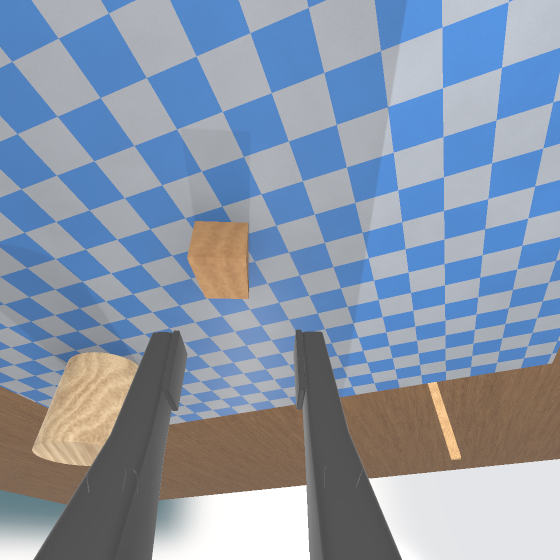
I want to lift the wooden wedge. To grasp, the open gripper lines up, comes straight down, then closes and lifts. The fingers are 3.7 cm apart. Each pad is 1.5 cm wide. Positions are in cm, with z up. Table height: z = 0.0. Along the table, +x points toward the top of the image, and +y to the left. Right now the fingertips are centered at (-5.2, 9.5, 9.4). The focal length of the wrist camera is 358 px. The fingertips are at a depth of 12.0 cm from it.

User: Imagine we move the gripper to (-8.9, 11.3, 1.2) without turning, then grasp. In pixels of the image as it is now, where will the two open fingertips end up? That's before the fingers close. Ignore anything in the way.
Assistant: (188, 253) and (254, 253)

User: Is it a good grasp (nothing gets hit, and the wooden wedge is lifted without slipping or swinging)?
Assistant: Yes.
